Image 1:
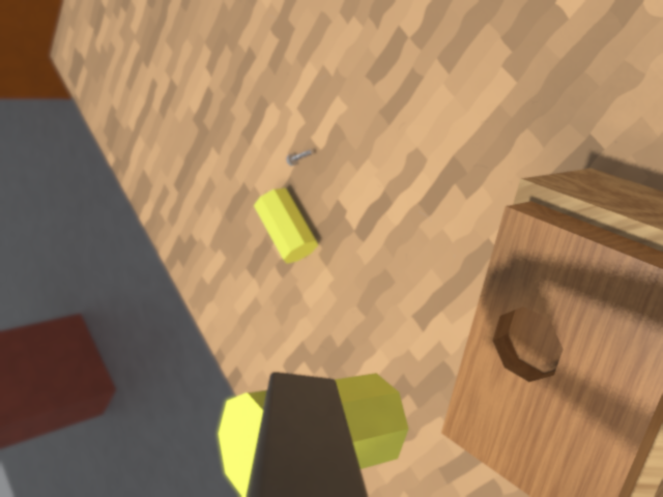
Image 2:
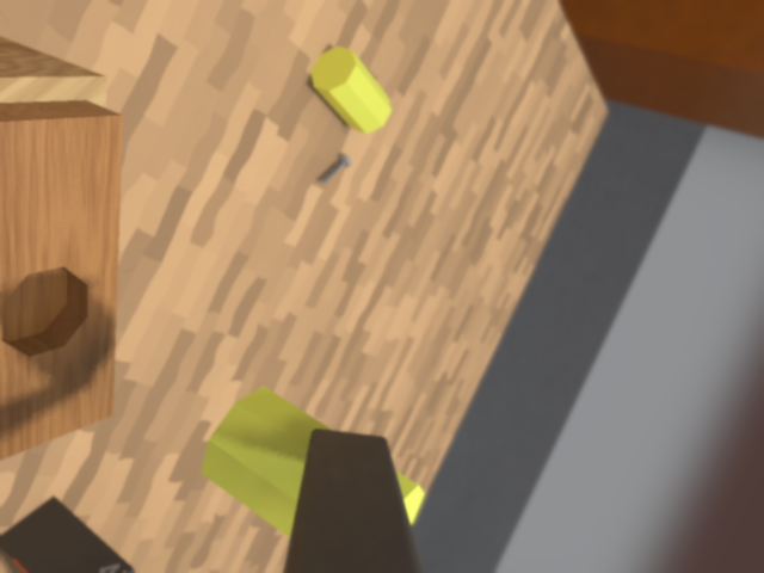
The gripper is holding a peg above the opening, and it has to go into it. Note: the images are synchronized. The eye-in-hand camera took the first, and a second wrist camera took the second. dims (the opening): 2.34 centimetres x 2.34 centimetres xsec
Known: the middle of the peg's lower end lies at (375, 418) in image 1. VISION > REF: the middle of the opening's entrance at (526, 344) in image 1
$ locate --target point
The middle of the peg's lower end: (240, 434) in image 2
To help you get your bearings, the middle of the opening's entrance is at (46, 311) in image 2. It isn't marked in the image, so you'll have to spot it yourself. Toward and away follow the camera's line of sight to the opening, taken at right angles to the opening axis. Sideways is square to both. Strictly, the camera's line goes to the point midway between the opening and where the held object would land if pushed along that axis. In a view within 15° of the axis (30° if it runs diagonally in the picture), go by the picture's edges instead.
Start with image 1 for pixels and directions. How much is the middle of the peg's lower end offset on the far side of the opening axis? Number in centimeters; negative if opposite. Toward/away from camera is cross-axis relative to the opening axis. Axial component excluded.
+0.2
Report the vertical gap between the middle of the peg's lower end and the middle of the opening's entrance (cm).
7.1 cm
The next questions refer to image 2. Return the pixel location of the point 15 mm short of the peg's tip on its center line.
(296, 472)
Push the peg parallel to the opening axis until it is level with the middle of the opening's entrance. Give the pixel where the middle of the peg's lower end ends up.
(51, 305)
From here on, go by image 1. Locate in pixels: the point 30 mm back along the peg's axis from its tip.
(277, 439)
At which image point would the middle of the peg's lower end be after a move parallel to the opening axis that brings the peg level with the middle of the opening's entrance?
(521, 347)
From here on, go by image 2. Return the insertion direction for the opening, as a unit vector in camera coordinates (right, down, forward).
[-0.78, -0.37, 0.51]
